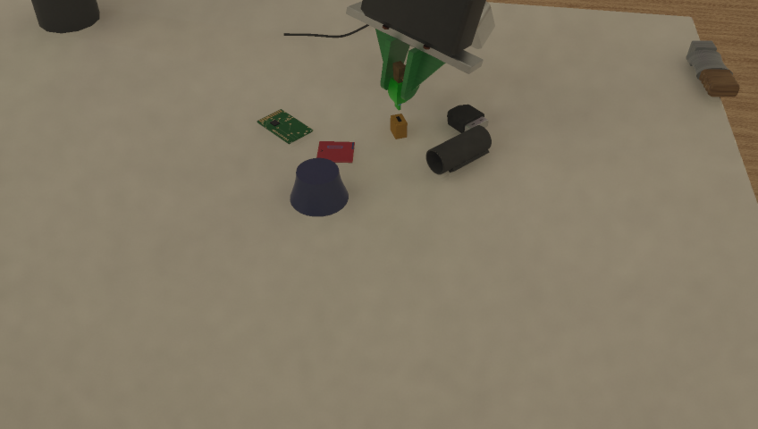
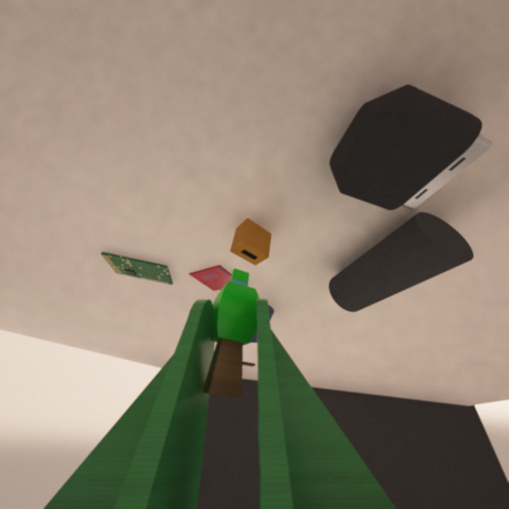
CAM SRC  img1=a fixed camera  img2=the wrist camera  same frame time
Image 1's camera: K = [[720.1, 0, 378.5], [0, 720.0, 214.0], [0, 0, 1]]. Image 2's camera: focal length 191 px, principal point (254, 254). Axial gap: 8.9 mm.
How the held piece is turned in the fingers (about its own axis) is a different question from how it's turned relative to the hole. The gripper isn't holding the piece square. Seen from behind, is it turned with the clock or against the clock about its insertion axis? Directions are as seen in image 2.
It's turned with the clock.
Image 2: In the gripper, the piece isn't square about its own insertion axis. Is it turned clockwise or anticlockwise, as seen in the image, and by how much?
clockwise, 26.5°
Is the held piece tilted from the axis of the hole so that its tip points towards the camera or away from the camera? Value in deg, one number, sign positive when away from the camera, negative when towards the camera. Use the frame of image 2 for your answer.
-1.1
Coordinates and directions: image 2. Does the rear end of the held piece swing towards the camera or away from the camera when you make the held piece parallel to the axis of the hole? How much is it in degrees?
Towards, 1.1°
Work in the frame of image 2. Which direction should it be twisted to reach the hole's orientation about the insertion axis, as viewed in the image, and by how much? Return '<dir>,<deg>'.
clockwise,11.8
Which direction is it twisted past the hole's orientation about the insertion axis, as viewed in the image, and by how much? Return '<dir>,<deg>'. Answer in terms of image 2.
counterclockwise,11.8
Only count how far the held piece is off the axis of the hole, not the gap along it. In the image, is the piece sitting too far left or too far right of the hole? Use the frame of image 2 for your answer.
Left
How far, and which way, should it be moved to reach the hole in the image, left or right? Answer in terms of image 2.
2.0 mm right
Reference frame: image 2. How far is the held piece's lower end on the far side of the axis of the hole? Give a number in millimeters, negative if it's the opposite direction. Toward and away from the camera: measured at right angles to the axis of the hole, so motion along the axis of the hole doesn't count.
-0.5
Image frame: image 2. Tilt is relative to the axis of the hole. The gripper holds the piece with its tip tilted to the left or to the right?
The tip is tilted to the left.
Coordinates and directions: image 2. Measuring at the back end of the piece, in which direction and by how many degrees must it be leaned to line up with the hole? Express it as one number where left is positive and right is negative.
+2.3°
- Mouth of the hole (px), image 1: (398, 119)
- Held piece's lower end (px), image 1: (397, 108)
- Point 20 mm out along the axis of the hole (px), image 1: (399, 96)
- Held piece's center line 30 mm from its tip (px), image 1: (399, 74)
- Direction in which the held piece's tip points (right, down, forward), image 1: [-0.02, 0.71, 0.70]
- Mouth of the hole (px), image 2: (249, 254)
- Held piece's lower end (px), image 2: (241, 271)
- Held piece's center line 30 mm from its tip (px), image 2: (226, 360)
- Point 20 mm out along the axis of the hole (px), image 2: (240, 300)
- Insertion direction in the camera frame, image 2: [0.13, -0.79, 0.60]
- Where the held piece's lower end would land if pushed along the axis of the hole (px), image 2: (244, 253)
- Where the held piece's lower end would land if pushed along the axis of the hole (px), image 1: (397, 117)
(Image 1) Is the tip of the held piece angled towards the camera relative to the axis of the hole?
No
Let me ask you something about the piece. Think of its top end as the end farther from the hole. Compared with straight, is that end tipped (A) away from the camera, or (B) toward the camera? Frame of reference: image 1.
B
